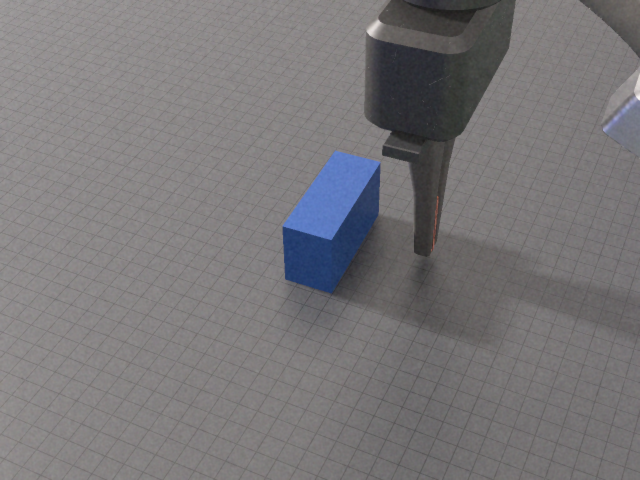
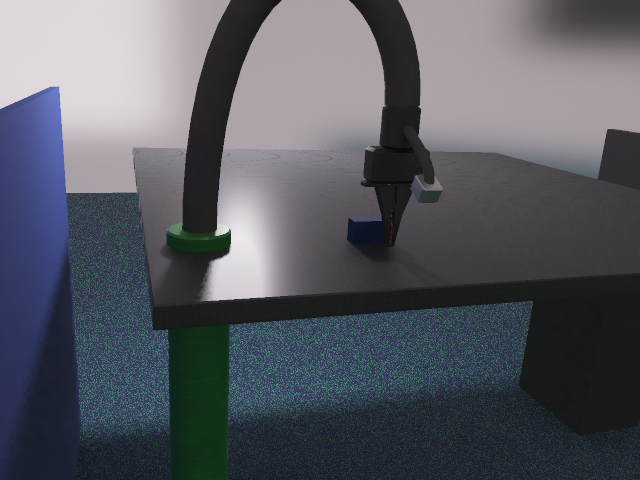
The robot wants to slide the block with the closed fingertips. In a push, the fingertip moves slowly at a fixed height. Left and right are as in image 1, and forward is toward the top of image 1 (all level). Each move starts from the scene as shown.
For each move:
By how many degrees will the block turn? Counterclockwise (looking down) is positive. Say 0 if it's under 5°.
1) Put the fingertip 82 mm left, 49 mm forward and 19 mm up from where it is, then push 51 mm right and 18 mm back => -29
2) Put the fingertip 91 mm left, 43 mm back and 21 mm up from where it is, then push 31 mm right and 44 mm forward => -9
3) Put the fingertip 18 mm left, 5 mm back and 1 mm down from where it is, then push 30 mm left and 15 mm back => -12
